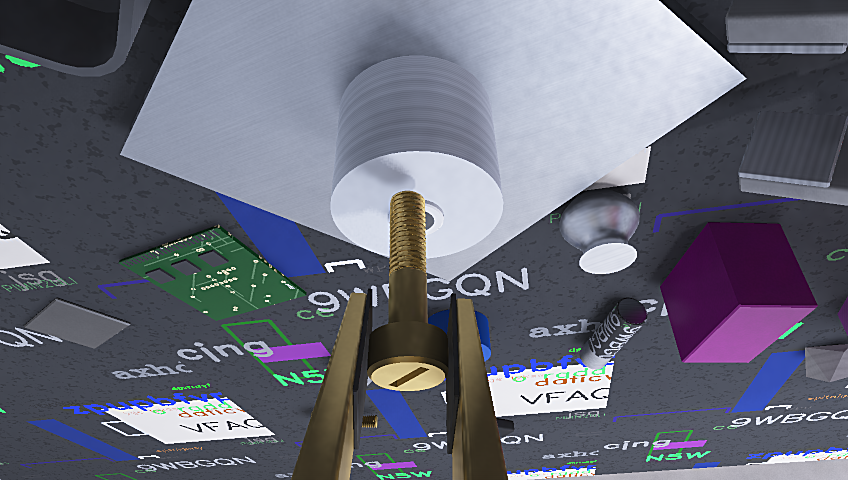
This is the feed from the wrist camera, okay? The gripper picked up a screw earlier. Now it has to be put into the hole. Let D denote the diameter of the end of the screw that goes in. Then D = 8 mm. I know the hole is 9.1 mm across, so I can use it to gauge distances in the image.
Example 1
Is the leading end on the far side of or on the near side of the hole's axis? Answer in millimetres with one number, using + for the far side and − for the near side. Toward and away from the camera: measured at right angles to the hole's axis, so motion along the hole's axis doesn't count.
-13.0
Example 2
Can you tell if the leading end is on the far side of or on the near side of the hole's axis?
near side
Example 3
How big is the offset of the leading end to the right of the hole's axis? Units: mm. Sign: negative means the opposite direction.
-1.9
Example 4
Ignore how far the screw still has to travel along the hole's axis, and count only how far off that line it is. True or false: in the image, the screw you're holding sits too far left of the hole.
True
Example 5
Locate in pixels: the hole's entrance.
[416, 221]
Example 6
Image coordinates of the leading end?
[407, 200]
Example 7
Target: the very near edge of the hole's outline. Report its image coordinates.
[416, 210]
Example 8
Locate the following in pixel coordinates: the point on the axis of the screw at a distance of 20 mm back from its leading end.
[407, 276]
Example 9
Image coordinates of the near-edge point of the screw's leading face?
[407, 189]
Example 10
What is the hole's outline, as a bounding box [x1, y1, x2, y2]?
[397, 210, 434, 232]
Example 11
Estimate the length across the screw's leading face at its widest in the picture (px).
34
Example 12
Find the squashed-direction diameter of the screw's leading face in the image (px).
21
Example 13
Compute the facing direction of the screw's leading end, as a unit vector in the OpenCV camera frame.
[-0.02, -0.82, 0.58]
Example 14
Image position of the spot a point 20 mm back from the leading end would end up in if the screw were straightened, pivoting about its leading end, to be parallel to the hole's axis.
[407, 276]
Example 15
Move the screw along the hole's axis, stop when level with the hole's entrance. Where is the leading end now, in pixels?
[407, 187]
